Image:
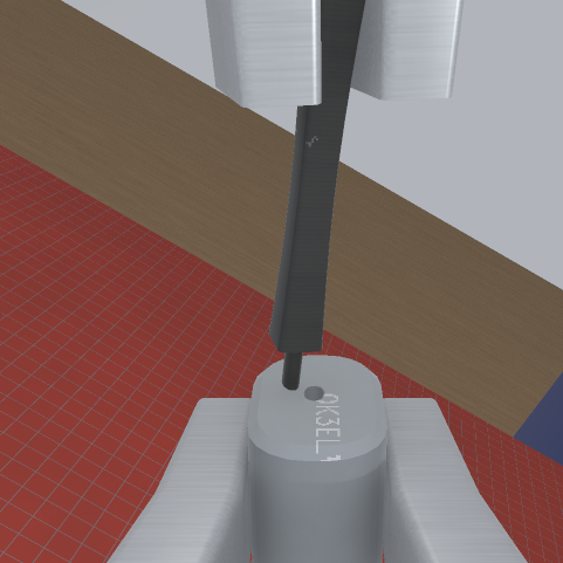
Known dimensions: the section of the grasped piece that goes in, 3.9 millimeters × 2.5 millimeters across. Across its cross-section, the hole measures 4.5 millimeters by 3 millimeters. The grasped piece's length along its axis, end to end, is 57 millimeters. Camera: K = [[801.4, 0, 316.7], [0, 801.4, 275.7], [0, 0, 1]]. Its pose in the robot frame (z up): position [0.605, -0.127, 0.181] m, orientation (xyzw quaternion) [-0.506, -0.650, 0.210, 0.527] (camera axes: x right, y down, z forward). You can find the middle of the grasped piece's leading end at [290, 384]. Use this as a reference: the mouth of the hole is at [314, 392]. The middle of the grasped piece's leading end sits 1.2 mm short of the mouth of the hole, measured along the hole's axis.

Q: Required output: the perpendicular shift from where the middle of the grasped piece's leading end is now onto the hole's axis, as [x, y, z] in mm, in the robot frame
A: [0.6, 3.1, 1.7]

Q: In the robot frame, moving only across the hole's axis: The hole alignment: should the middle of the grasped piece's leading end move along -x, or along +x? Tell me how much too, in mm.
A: 1 mm +x

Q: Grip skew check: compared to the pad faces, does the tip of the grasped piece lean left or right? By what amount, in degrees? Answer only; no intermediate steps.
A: 6 degrees left

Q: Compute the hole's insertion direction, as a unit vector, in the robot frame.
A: [0.08, 0.47, -0.88]

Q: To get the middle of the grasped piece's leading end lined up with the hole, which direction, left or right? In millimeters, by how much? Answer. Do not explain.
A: 4 mm right

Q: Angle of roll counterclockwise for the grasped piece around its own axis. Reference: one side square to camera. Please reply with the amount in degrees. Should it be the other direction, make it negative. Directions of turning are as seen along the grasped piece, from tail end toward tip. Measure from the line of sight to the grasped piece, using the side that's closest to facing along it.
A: 19

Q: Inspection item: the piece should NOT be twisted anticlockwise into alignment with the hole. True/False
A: True

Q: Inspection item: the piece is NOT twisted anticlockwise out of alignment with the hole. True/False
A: False

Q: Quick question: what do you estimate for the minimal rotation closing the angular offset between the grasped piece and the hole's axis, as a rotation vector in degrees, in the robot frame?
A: [6, -1, 0]

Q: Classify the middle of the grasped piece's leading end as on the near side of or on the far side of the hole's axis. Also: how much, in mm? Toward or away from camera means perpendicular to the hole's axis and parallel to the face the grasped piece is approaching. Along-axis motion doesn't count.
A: 0 mm

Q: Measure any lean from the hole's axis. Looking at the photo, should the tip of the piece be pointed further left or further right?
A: It should be pointed further right.

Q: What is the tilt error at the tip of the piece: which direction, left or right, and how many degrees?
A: Left, 6°

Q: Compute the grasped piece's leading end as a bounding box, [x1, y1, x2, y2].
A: [281, 377, 298, 390]

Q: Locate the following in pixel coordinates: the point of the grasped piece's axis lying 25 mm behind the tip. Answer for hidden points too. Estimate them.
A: [308, 224]

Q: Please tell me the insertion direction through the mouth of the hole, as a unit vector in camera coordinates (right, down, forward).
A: [0.00, 0.93, 0.36]

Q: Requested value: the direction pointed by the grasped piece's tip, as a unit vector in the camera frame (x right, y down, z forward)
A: [-0.11, 0.93, 0.36]

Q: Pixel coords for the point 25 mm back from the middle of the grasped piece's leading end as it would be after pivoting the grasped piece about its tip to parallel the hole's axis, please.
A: [288, 223]

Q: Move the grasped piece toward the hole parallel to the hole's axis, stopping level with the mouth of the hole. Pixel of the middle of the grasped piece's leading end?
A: [290, 391]

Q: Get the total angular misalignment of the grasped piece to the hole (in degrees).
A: 6
